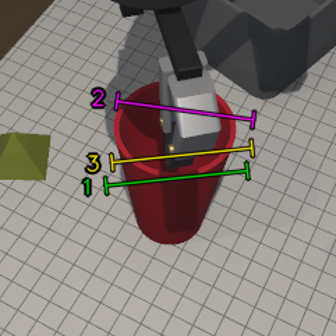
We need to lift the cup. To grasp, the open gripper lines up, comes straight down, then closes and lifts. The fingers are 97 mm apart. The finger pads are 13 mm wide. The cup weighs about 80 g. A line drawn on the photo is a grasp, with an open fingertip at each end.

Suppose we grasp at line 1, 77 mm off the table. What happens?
It's held firmly, and lifts cleanly.
